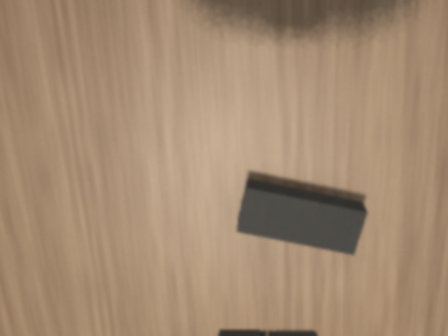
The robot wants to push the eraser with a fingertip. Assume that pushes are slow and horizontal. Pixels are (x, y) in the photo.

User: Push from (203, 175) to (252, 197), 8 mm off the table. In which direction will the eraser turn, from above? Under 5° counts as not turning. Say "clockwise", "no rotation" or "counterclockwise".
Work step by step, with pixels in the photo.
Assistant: In the photo, it goes mostly right.
The center of mass is at (300, 216).
The push's line passes through the center of mass.
Pushing right, through the center of mass, slides it with almost no turn.
Answer: no rotation
